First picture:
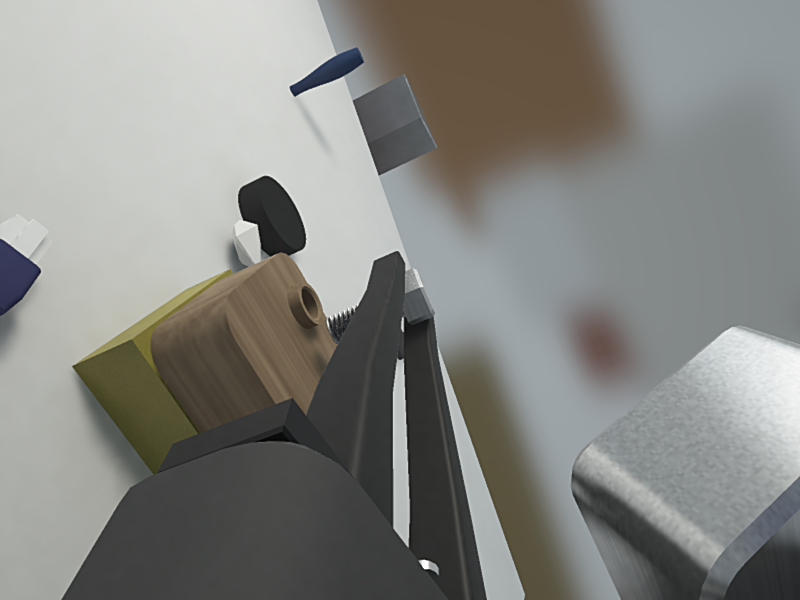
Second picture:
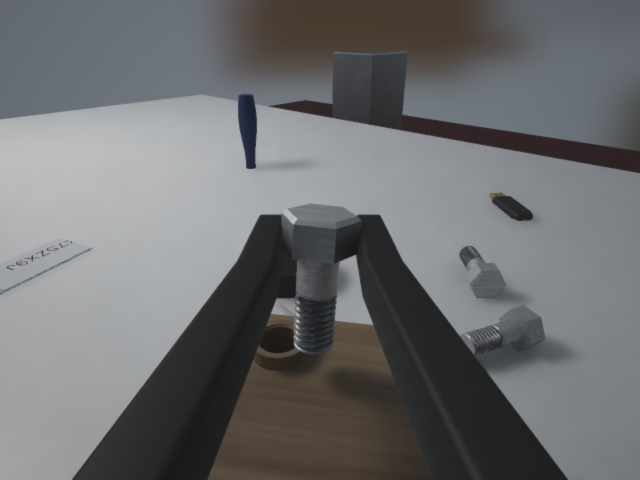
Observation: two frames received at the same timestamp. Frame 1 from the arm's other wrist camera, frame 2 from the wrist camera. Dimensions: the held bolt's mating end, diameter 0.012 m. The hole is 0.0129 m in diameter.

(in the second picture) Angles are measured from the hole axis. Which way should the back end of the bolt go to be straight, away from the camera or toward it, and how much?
Toward the camera, 7 degrees.

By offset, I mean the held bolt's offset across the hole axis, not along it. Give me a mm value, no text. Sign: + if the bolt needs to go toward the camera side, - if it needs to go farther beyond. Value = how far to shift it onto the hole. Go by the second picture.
-9.4

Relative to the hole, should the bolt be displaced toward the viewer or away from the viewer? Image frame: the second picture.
Away from the viewer

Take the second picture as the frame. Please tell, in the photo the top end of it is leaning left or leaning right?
right

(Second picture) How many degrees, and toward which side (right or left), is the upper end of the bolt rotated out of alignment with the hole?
4° to the right

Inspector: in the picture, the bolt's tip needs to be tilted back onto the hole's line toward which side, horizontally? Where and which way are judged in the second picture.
Right

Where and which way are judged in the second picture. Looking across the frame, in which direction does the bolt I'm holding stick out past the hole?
To the right.

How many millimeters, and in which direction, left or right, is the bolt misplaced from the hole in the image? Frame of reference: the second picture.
10.2 mm, right
